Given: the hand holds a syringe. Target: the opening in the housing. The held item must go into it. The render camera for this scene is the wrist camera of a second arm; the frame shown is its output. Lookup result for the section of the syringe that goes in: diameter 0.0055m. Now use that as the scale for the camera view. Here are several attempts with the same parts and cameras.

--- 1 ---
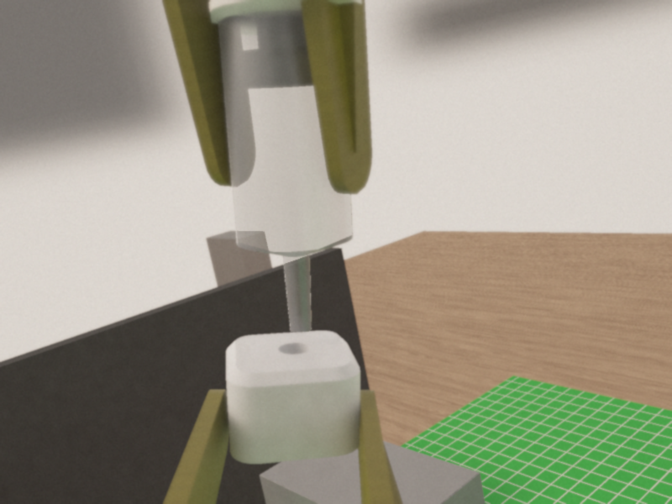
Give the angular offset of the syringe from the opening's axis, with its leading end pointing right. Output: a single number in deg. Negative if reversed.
2.1

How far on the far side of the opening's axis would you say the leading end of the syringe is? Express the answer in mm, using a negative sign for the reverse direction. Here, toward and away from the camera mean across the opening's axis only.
3
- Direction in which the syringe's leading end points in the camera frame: [0.05, 0.97, 0.22]

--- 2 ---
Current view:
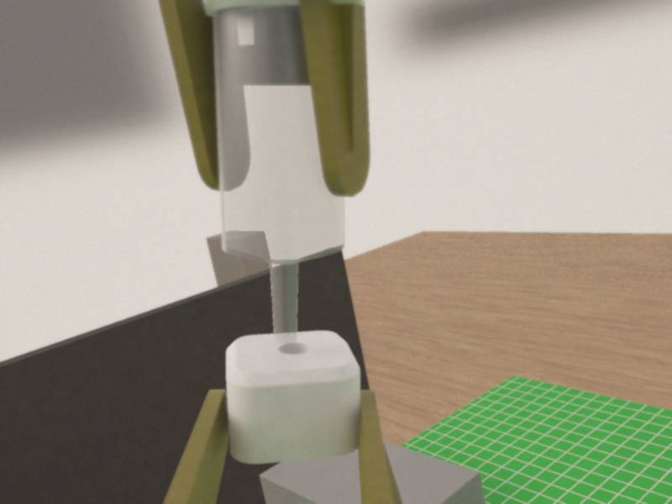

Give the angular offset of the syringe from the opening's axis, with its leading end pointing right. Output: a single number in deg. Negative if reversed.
-0.7

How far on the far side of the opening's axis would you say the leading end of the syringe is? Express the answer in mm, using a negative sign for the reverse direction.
-3
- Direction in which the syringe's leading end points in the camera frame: [0.00, 0.97, 0.23]

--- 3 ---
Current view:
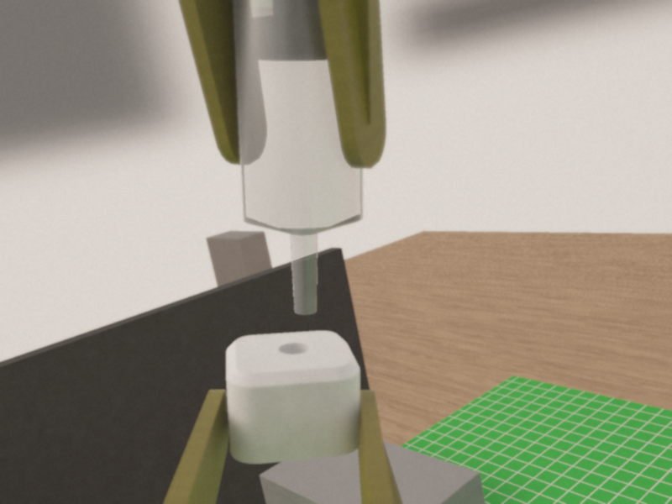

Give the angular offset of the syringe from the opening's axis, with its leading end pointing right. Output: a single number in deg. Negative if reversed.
0.0
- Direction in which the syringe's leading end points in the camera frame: [0.01, 0.97, 0.22]

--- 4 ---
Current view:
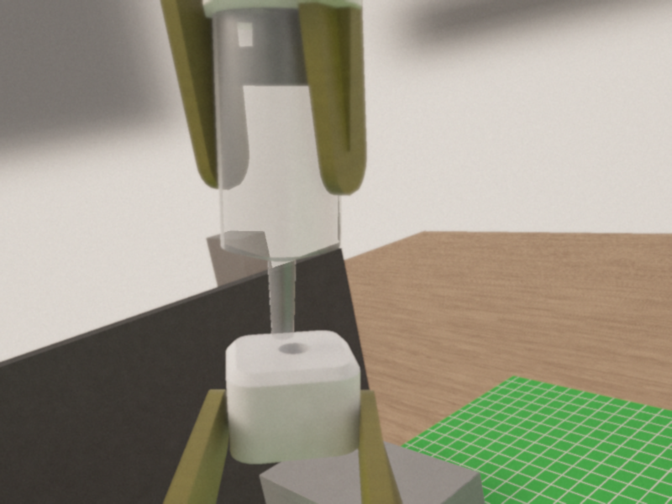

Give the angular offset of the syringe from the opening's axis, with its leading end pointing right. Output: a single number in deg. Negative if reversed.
-0.9

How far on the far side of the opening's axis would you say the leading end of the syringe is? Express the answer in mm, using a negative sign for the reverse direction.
0
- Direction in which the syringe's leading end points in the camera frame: [0.00, 0.97, 0.23]

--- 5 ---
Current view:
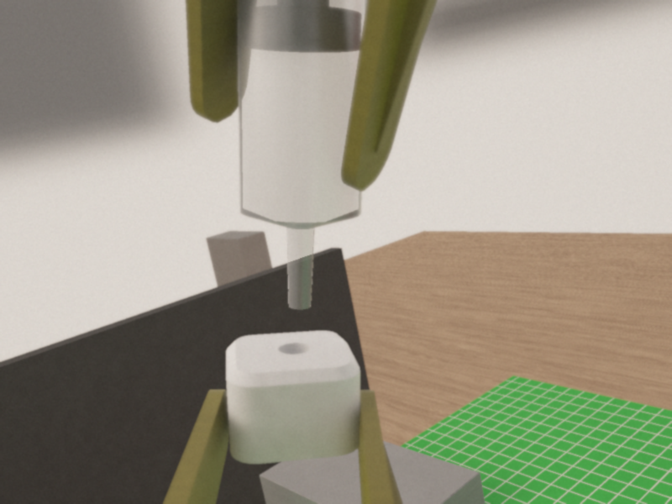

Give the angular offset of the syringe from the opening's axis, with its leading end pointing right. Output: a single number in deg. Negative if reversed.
-2.0

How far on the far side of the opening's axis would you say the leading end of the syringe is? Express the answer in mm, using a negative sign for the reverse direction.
-1
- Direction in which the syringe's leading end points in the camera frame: [-0.02, 0.97, 0.24]
